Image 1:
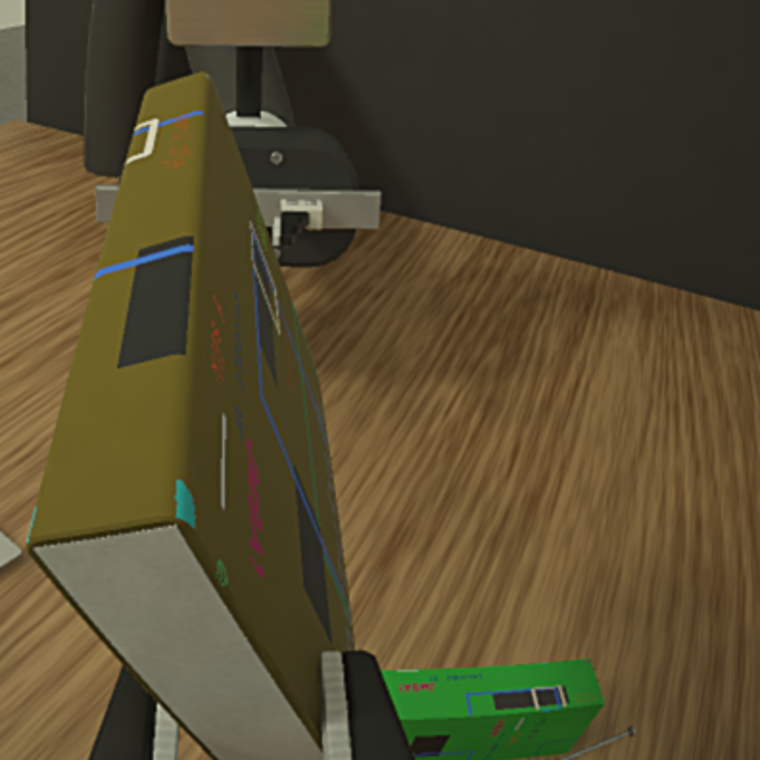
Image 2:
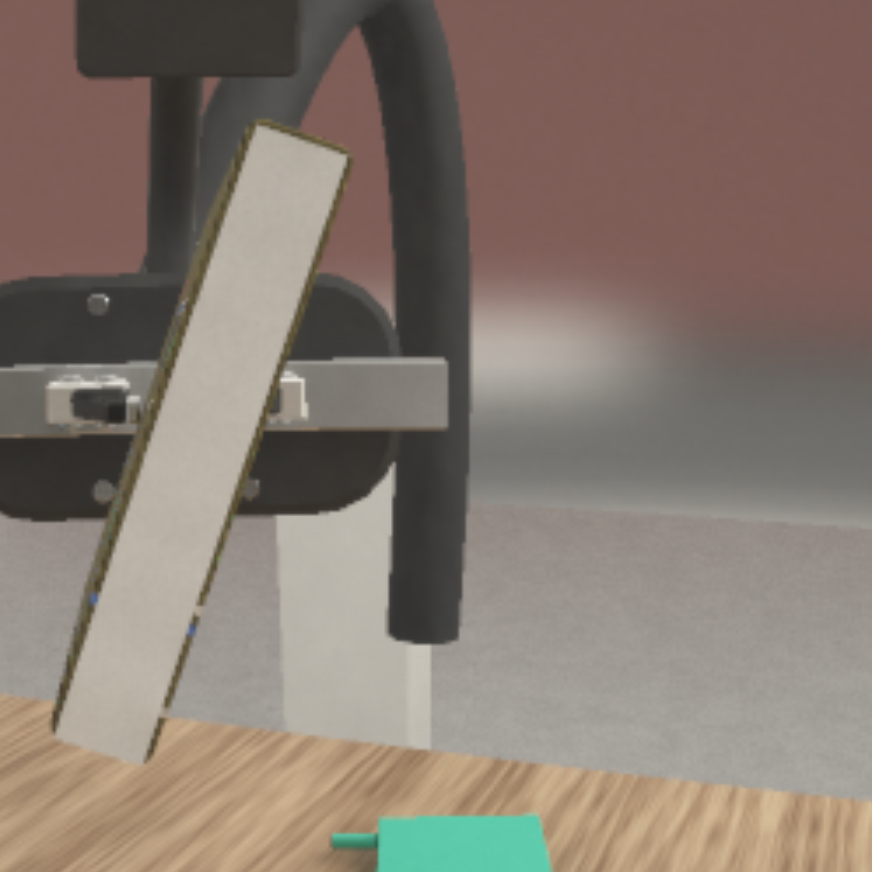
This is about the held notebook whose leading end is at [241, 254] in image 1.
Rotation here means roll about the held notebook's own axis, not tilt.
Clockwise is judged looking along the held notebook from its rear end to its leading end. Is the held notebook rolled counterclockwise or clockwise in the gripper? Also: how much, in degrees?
Counterclockwise, 20°
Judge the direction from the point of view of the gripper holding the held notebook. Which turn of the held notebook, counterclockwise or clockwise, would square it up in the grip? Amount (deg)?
Clockwise, 20°
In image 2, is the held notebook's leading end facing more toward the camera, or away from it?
Toward
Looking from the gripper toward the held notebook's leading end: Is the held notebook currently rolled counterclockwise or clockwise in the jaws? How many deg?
Counterclockwise, 20°
